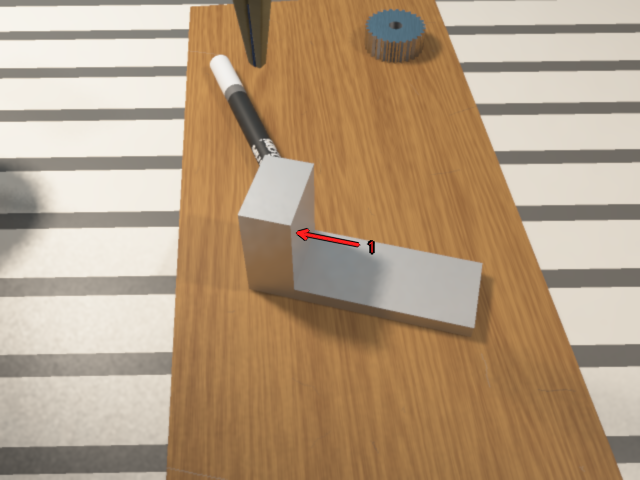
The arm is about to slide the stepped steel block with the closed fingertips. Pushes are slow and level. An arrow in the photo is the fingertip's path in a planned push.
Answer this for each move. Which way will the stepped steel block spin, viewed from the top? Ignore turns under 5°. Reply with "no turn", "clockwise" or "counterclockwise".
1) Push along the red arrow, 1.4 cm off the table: counterclockwise
